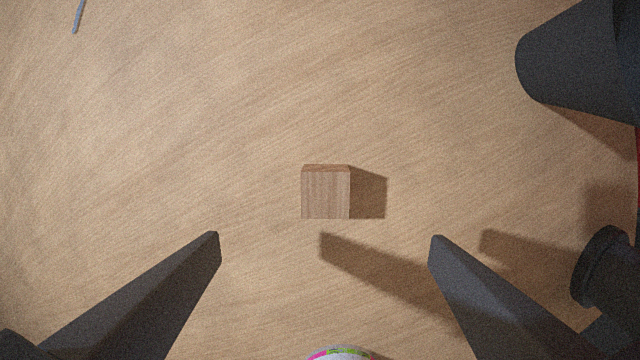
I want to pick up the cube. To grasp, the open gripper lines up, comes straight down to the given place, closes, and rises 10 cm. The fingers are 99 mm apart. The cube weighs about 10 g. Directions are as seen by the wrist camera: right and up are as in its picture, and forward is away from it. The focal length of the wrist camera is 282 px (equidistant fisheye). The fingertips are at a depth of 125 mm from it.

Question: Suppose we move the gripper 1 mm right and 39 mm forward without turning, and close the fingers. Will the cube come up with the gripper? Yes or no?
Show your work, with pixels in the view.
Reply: Open fingertips: (243, 232) and (406, 234)
Their height above the table: 15 mm
Way in: clear.
Between the pads: nothing. They close 5 mm to the side of it.
Answer: No

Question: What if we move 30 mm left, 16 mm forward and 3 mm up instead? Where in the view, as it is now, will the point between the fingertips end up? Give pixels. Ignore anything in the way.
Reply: (265, 237)

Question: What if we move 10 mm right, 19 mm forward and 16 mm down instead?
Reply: (342, 272)
